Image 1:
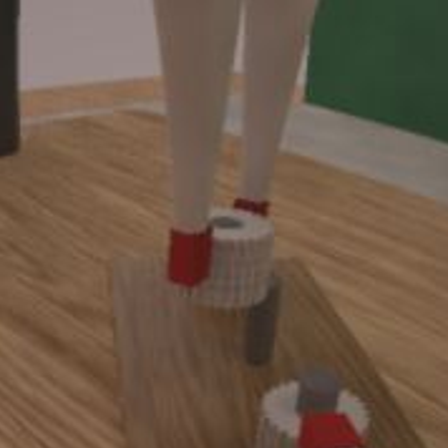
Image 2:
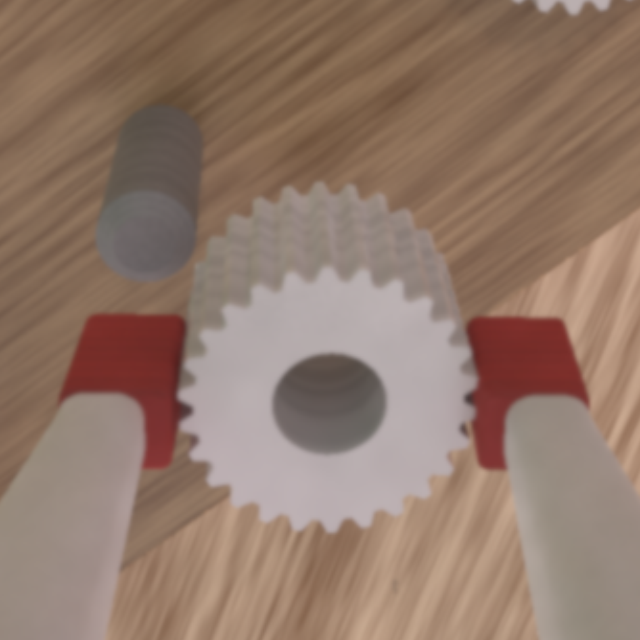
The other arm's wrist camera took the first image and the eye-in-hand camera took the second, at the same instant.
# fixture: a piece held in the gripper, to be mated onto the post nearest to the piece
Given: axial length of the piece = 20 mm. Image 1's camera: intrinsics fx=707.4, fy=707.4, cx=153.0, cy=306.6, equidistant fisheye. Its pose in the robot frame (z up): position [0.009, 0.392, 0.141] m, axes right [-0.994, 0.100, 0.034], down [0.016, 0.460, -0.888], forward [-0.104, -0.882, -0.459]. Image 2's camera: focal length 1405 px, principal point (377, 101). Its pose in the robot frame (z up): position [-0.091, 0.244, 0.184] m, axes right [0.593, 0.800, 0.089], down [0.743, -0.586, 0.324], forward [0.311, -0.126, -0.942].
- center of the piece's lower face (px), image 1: (220, 288)
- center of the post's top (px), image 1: (266, 274)
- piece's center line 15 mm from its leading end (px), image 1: (224, 240)
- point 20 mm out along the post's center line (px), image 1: (272, 213)
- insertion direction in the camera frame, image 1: [-0.03, 0.89, 0.46]
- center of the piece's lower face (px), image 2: (321, 303)
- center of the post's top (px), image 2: (144, 244)
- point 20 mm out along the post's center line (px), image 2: (129, 338)
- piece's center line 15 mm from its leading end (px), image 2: (327, 375)
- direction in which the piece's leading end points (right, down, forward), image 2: [-0.08, -0.32, 0.95]
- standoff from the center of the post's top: 0.4 mm
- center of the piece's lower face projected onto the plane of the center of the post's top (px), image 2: (321, 301)
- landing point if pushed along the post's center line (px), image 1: (220, 289)
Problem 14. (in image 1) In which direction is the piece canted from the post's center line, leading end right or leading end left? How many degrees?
0.6 degrees left
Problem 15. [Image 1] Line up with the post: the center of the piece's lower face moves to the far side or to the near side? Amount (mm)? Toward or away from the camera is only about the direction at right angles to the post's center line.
14.0 mm to the far side
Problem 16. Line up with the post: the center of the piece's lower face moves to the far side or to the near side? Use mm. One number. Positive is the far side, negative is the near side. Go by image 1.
14.0
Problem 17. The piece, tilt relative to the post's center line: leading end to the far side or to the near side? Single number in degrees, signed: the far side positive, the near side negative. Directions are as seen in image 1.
-0.6
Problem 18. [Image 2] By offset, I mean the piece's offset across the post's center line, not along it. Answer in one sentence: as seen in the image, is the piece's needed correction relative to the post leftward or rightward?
Its needed correction is leftward.
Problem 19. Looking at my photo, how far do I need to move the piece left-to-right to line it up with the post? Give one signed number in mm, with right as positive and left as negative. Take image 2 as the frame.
-18.4 mm
